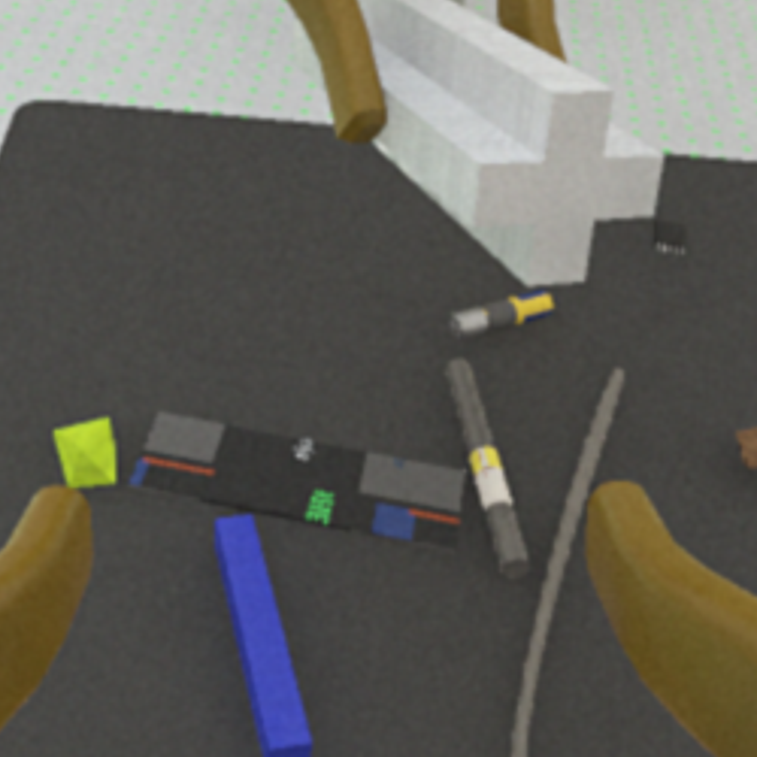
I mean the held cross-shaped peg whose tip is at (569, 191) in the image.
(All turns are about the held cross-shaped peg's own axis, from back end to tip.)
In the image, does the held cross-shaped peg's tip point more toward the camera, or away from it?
toward
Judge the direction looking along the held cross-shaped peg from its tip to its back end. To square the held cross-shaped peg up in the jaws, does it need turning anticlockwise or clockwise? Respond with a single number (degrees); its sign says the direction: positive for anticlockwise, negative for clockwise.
+1
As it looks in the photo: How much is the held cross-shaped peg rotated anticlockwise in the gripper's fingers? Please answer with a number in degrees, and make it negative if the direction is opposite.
-1
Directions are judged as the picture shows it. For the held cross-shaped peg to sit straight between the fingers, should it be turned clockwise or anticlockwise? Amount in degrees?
anticlockwise, 1 degree
